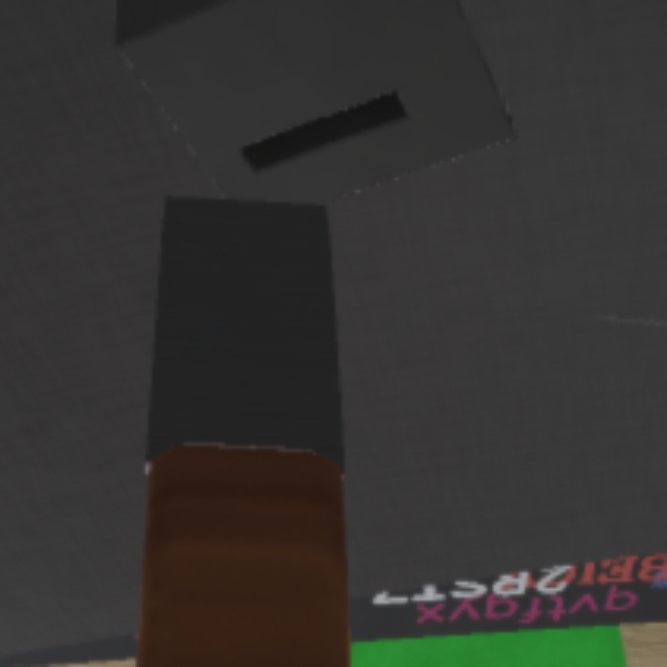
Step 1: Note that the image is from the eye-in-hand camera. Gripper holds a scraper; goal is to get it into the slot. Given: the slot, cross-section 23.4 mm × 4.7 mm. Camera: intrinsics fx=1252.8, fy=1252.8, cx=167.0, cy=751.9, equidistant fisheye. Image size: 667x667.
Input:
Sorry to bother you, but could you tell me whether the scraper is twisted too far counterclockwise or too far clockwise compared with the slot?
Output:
Clockwise
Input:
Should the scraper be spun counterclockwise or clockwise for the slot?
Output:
Counterclockwise
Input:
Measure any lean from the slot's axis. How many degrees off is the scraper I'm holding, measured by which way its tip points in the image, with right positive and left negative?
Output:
2.0°
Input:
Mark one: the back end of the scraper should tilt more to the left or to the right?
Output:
right
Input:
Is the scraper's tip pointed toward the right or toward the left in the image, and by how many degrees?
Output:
Toward the right, 2.0°
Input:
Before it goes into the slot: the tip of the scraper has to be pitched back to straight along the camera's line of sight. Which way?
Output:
Toward the lens
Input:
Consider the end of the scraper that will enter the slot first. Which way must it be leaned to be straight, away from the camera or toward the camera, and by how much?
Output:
Toward the camera, 2.8°
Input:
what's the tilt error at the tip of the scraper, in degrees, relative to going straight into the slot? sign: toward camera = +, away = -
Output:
-2.8°
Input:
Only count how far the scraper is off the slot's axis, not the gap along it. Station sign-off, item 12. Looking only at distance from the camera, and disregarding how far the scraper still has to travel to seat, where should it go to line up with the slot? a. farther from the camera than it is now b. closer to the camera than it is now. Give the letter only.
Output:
a
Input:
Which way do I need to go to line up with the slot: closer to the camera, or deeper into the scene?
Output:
Deeper into the scene.
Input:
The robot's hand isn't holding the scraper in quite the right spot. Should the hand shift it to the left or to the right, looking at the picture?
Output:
It should shift it to the right.
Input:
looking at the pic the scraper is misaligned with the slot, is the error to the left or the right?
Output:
to the left
